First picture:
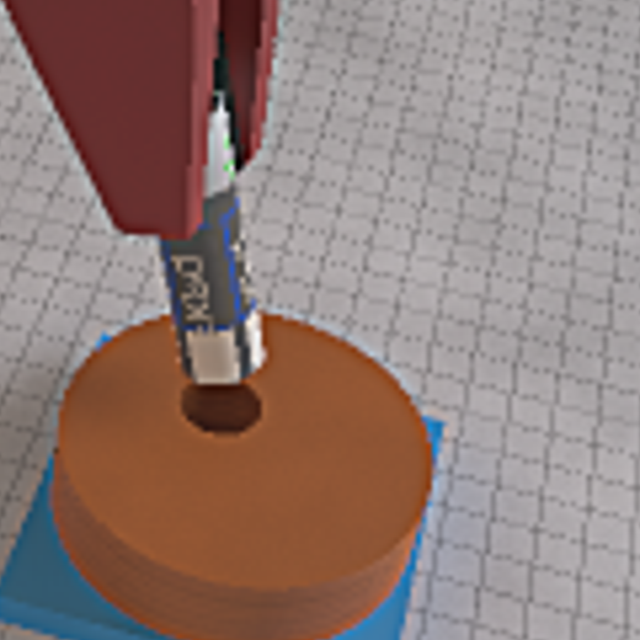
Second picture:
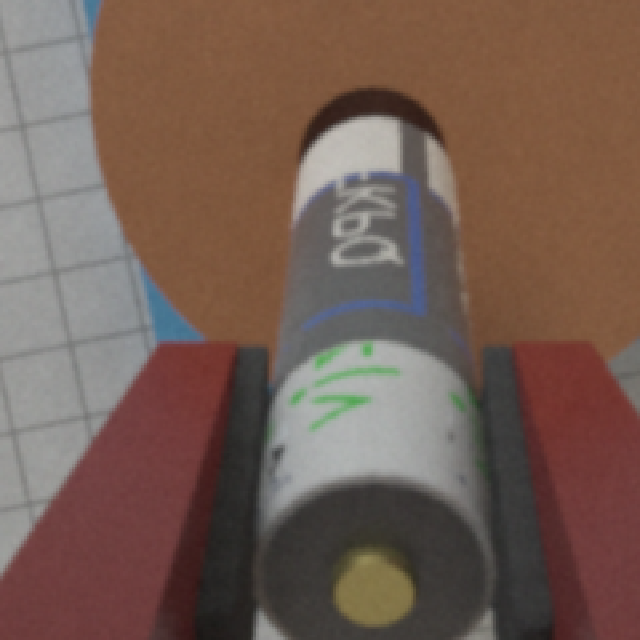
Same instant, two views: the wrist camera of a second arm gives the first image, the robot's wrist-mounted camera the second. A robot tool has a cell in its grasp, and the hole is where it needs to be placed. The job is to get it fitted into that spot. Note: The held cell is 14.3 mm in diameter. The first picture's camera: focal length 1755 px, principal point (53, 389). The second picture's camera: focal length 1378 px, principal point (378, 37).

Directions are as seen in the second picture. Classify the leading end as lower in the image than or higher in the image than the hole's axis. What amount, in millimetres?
lower, 1.1 mm

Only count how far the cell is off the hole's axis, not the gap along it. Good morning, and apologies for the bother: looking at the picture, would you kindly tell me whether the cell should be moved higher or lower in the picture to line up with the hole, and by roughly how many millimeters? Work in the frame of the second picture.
Higher, by 1.1 mm

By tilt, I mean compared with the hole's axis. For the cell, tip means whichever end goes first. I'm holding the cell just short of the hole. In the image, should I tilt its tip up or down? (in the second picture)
Down

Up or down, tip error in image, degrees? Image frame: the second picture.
Up 18°

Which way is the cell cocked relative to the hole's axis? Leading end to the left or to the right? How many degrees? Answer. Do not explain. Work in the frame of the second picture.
right, 1 degree
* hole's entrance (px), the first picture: (220, 404)
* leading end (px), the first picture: (222, 361)
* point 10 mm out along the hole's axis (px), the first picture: (228, 364)
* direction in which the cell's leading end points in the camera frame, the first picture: [0.20, 0.79, 0.58]
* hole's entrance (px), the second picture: (373, 161)
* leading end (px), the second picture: (376, 187)
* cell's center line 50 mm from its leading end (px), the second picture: (374, 578)
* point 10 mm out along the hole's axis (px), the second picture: (375, 175)
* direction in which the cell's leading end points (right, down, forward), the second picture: [0.00, -0.34, 0.94]
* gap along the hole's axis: 10.1 mm
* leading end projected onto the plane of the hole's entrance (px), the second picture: (373, 172)
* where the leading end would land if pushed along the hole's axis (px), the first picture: (215, 402)
